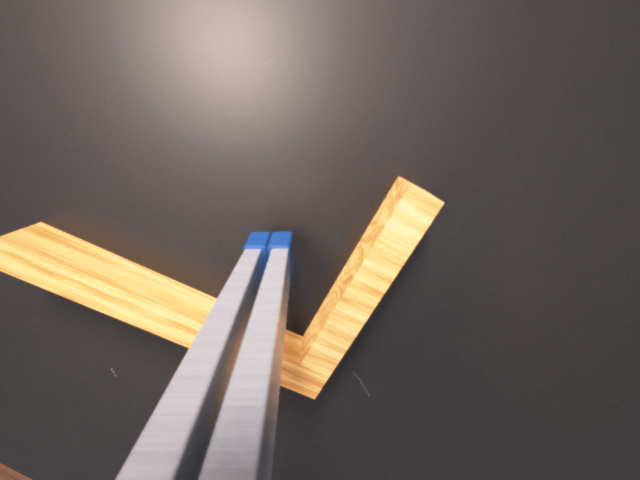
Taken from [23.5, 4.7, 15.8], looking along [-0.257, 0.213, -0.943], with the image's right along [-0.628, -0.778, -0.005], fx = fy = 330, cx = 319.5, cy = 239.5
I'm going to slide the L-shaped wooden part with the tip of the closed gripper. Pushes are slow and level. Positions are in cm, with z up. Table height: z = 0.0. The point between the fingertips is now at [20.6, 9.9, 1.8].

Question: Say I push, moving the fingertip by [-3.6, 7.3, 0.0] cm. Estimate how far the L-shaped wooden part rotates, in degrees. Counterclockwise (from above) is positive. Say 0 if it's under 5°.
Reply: 0
